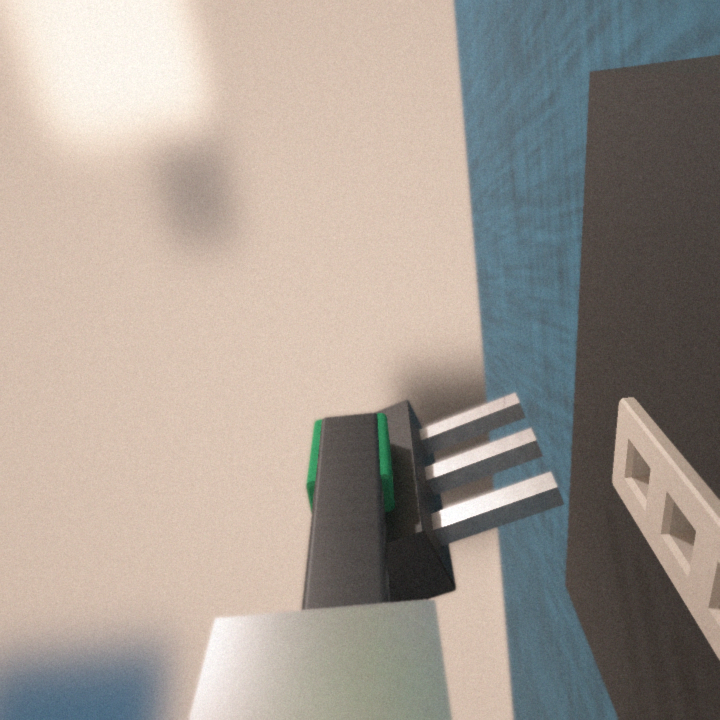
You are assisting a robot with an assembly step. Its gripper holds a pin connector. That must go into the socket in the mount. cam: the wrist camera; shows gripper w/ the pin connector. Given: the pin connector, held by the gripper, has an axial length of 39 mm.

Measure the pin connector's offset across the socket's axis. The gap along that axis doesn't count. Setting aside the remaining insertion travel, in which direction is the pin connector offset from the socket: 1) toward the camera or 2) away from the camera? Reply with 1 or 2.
2
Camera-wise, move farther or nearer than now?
Nearer
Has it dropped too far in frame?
No
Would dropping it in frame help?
Yes
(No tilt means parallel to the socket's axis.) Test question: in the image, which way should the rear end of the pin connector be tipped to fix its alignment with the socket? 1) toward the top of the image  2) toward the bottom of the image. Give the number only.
1
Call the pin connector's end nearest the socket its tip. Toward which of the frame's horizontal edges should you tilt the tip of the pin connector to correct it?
Toward the bottom edge
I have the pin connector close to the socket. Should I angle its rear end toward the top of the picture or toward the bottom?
Top
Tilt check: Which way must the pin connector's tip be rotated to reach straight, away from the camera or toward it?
The tip must be rotated 13° away from the camera.
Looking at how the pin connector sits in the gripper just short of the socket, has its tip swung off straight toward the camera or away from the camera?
Its tip has swung 13° toward the camera.
